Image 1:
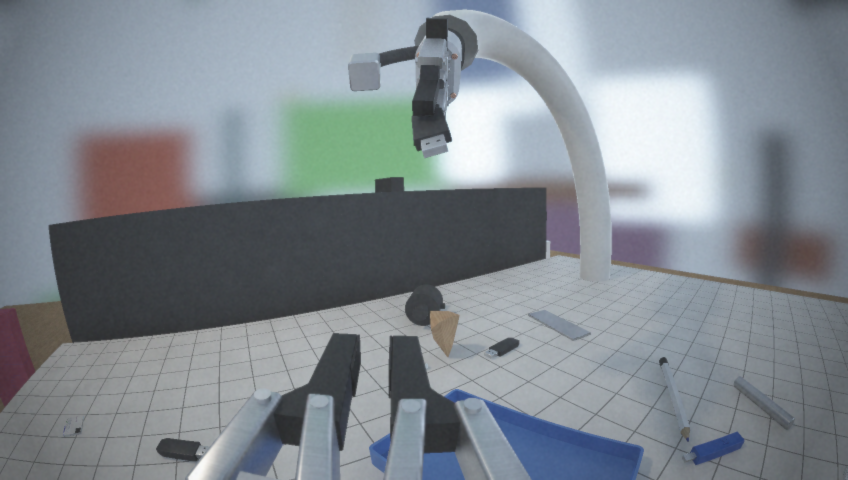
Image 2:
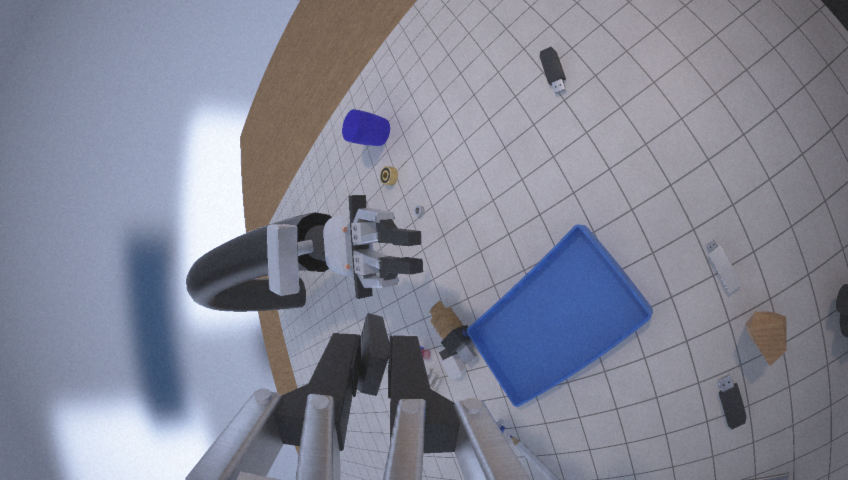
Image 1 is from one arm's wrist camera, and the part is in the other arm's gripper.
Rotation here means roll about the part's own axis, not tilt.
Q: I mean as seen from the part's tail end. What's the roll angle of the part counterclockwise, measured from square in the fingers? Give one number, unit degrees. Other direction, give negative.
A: -15
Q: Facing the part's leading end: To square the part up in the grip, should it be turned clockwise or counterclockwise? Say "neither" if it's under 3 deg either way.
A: clockwise
